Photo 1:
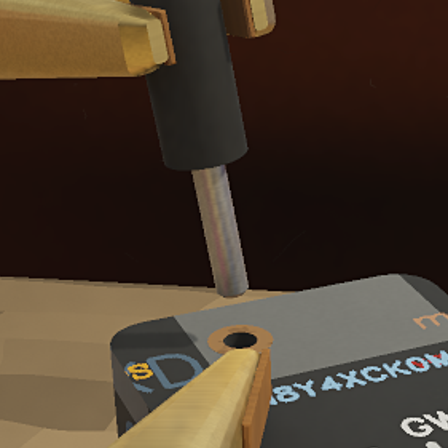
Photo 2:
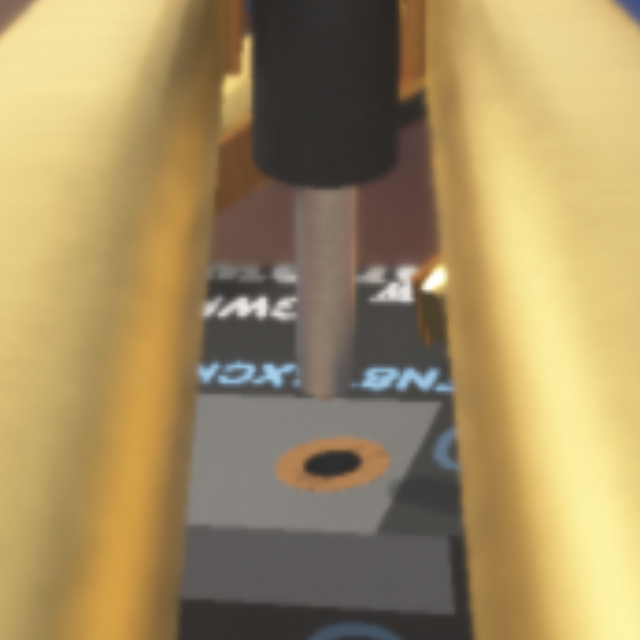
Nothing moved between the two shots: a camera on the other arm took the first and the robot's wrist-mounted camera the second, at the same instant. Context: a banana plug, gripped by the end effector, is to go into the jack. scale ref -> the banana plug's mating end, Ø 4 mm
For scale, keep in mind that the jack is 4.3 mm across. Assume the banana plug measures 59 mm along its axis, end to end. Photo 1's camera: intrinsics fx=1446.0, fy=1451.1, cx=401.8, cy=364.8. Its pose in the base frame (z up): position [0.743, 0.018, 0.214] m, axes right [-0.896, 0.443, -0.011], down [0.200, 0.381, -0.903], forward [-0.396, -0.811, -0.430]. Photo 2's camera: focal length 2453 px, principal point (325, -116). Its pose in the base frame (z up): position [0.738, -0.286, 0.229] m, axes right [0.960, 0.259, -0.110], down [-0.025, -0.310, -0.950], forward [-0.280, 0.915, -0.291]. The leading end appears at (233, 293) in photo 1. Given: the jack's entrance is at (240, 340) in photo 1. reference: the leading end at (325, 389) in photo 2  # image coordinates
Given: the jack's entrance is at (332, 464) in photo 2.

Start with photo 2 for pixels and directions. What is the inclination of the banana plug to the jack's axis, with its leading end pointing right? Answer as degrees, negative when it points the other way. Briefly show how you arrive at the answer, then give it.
Leading end at (325, 389)
20 mm back along its center line: (325, 128)
If it were straight, that would be at (299, 115)
The difference has a component of 24.6 px right
At about 14.8 px/mm, that's 24.6 / 14.8 = 1.7 mm
Its rear end leans asin(1.7 / 20) = 5° that way, so its leading end points left
Final answer: -5
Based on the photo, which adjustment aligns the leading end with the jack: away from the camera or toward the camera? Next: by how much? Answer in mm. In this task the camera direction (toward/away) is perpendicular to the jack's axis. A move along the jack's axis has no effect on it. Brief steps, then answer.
Photo 2: leading end at (325, 389), jack at (332, 464)
Photo 1: leading end at (233, 293), jack at (240, 340)
Let g be the gap along the axis, d the offset away from photo 2's camera, and s the offset to the right in photo 2
s ≈ 0.0 mm
In photo 2 it looks 5.1 mm out along the axis: 0.9 g + 0.43 d = 5.1
In photo 1 it looks 5.8 mm out along the axis: 0.88 g - 0.38 d - 0.29 s = 5.8
Solving: g = 6.2 mm, d = -1.0 mm
Final answer: 1.0 mm away
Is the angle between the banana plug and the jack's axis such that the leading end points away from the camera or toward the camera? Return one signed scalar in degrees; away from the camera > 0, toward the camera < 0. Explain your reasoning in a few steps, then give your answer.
If it were straight, the banana plug would be seen about 66° from end-on
It's seen about 58° from end-on
Its rear end leans 66 - 58 = 8° toward the camera, so its leading end points away from the camera
Final answer: 8
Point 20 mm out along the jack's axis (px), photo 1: (235, 192)
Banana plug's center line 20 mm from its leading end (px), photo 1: (202, 139)
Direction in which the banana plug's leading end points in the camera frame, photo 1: [0.13, 0.88, 0.46]
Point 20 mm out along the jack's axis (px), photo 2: (307, 196)
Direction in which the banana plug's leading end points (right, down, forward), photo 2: [0.00, 0.94, 0.34]
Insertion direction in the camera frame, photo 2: [0.09, 0.97, 0.22]
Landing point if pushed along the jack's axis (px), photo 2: (333, 470)
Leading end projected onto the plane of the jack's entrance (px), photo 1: (235, 337)
